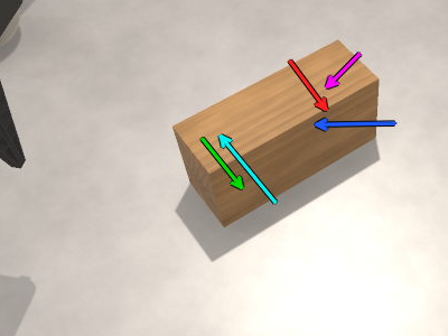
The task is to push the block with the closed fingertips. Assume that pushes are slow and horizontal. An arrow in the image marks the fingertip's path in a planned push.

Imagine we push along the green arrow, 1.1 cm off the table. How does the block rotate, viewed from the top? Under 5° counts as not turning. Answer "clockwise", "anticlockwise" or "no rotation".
anticlockwise
